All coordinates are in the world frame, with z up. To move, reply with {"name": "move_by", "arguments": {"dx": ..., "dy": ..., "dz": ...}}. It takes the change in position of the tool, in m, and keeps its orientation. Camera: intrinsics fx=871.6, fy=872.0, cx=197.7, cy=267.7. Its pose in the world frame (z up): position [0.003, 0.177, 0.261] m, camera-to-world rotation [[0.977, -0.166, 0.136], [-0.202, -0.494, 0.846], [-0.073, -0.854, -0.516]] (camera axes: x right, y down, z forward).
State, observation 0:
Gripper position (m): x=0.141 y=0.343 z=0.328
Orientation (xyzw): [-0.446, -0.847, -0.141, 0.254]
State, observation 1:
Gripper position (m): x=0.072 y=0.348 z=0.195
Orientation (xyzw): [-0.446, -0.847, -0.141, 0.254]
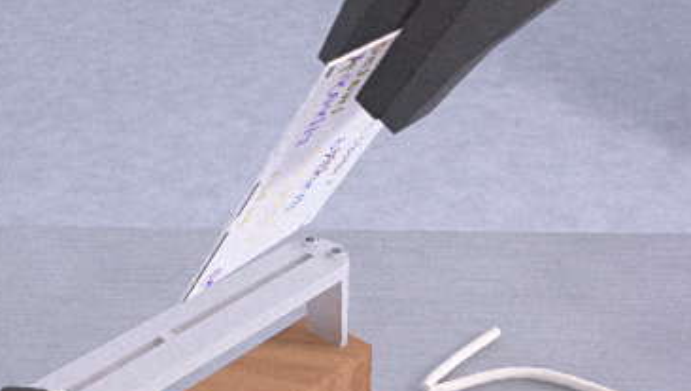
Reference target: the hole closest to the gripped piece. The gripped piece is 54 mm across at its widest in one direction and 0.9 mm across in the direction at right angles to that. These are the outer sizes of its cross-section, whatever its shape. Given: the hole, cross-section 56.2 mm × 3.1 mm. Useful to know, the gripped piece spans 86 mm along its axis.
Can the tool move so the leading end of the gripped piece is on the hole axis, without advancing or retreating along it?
{"name": "move_by", "arguments": {"dx": 0.000, "dy": 0.006, "dz": 0.000}}

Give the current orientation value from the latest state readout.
[-0.446, -0.847, -0.141, 0.254]

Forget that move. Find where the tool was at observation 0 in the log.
x=0.141 y=0.343 z=0.328

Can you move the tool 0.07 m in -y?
{"name": "move_by", "arguments": {"dx": 0.000, "dy": -0.070, "dz": 0.000}}
